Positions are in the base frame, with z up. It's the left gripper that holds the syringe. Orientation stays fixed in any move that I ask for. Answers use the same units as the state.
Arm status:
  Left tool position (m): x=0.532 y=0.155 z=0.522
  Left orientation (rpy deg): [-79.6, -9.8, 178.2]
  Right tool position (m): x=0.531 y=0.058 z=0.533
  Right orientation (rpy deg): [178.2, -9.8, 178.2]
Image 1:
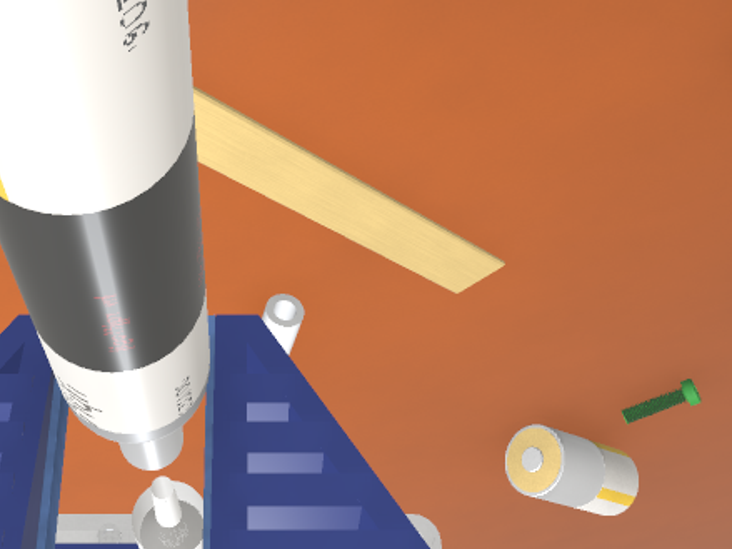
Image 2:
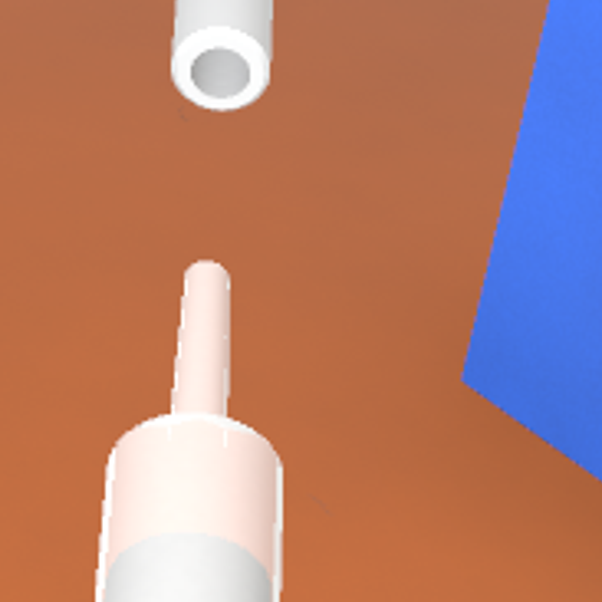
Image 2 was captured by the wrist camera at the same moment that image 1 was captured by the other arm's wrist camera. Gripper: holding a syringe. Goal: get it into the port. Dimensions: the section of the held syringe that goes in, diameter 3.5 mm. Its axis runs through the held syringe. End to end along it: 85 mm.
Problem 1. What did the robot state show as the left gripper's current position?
x=0.532 y=0.155 z=0.522
